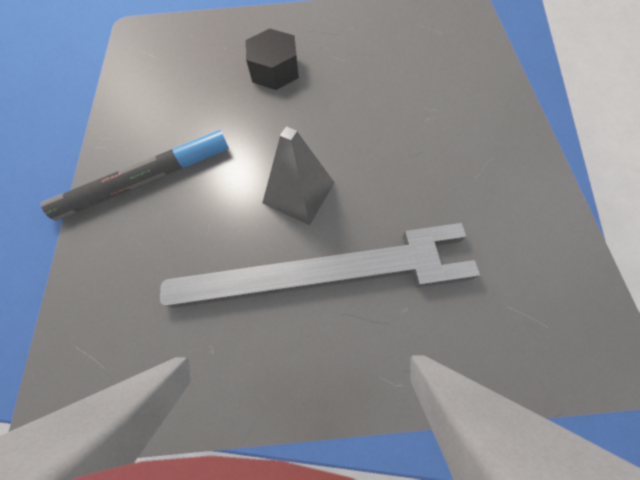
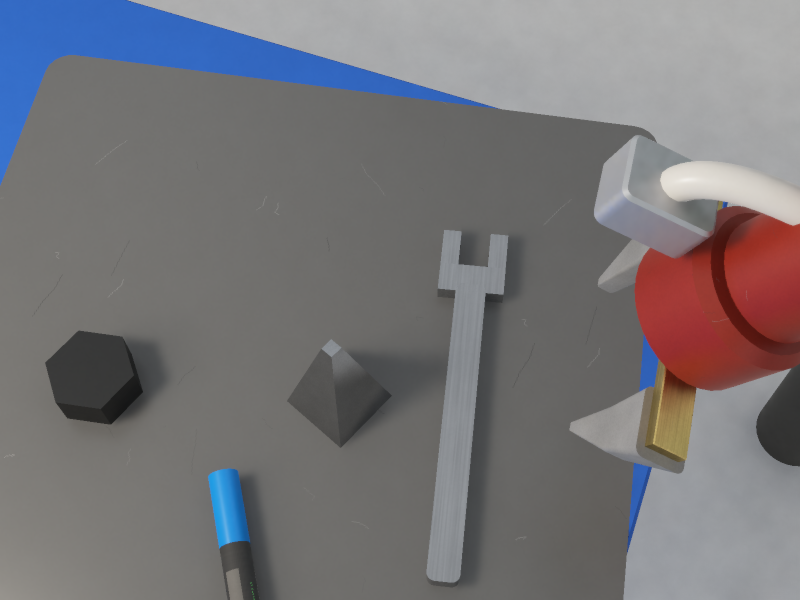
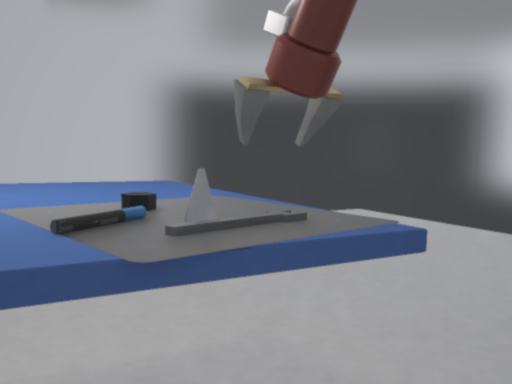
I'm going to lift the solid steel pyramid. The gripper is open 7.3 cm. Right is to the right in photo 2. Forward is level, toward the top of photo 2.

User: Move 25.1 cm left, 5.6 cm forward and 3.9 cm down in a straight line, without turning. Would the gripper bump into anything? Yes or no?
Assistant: No
